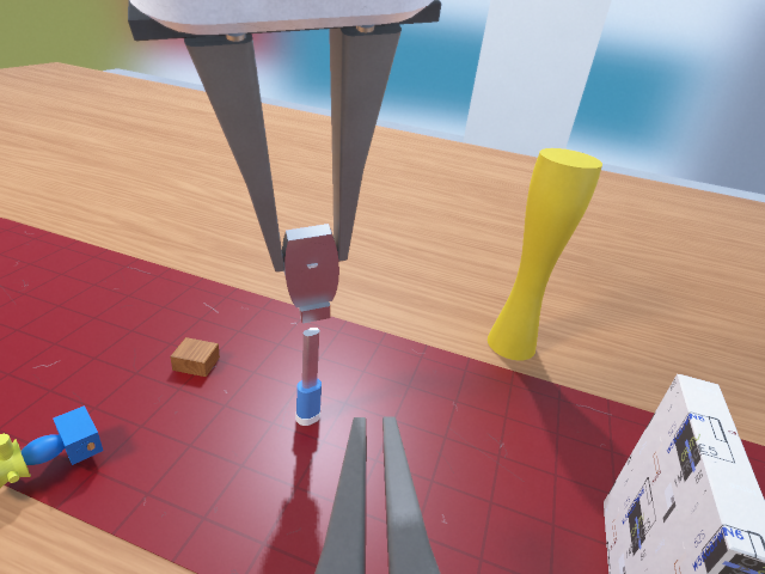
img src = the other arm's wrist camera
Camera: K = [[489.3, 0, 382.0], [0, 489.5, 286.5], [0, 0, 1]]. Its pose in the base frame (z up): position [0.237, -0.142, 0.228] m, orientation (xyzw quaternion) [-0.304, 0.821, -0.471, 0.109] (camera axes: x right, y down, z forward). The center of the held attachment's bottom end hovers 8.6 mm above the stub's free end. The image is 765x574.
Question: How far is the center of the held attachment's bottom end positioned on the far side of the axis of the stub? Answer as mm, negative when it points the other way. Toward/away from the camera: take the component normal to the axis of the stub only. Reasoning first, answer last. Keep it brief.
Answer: Bottom at (314, 312), stub at (311, 331)
Gap along the axis ≈ 8.6 mm
Pushed straight on, it lands at (313, 324)
Its miss has a component of 7.1 px to the far side
Scale that way ≈ 1.14 px/mm
Offset = 7.1 / 1.14 = 6.2 mm
=> 6.2
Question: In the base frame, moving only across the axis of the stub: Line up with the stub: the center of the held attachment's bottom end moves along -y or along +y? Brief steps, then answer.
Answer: Move right ≈ -1.1 mm, along [-0.73, -0.68, 0.00]
Move to the far side ≈ -6.2 mm, along [0.68, -0.73, 0.00]
y: -1.1 × -0.68 + -6.2 × -0.73 = 5.3 mm
=> +y
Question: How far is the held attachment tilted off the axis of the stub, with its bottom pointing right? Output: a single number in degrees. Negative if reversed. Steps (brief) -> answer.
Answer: Bottom at (314, 312)
50 mm back along its center line: (310, 250)
If it were straight, that would be at (317, 227)
The difference has a component of 6.7 px left
At about 2.17 px/mm, that's 6.7 / 2.17 = 3.1 mm
Its upper end leans asin(3.1 / 50) = 4° that way, so its bottom points right
=> 4
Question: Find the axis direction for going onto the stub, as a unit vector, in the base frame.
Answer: [0.00, 0.00, -1.00]
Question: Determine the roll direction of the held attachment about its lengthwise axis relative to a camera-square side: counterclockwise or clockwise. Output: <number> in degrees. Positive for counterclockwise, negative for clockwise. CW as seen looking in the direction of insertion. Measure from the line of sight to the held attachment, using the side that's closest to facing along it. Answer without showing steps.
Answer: 8
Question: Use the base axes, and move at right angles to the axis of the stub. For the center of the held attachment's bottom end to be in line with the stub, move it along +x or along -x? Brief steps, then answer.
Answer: Move right ≈ -1.1 mm, along [-0.73, -0.68, 0.00]
Move to the far side ≈ -6.2 mm, along [0.68, -0.73, 0.00]
x: -1.1 × -0.73 + -6.2 × 0.68 = -3.4 mm
=> -x
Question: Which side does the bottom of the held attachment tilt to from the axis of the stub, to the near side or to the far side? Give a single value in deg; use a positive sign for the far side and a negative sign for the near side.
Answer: 21
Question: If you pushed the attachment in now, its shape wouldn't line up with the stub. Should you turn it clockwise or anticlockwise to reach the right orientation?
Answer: Turn it anticlockwise.
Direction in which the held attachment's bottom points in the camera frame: [-0.07, 0.59, 0.80]
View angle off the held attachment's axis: 33°
